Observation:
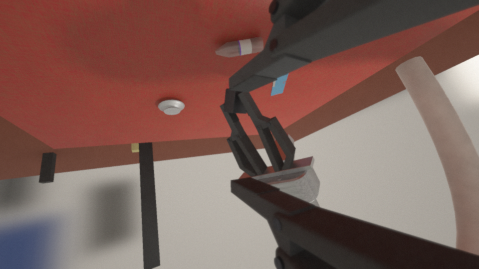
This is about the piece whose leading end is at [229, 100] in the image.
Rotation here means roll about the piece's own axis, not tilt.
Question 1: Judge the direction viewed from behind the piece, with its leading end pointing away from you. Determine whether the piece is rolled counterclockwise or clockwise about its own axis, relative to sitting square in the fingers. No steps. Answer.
Counterclockwise
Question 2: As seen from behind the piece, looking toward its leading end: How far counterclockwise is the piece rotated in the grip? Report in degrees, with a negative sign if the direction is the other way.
29
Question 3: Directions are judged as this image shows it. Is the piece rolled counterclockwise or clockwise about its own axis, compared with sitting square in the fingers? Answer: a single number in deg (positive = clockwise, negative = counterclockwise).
29
